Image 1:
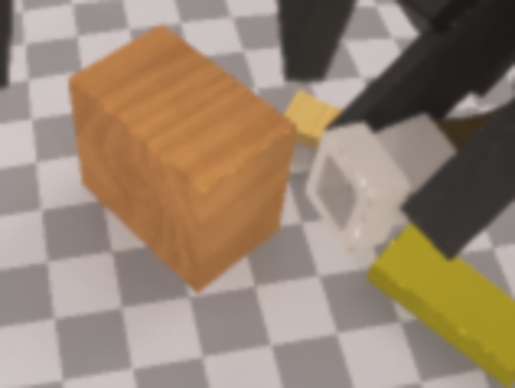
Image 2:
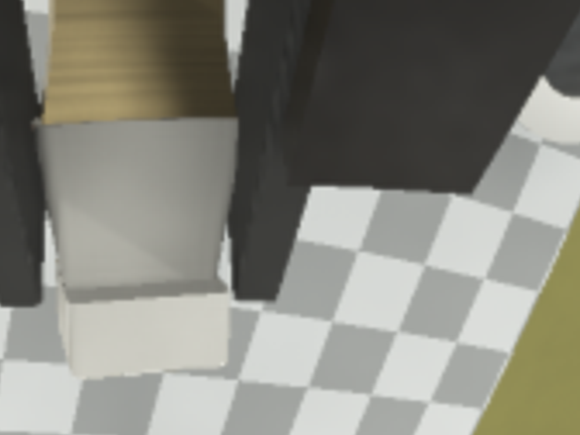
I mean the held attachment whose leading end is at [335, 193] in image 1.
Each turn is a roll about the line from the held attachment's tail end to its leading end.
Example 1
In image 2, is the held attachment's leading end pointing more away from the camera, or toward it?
away

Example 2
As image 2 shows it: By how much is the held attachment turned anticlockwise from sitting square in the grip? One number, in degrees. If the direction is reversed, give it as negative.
10

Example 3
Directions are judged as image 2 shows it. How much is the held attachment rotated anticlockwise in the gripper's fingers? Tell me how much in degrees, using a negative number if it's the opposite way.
10
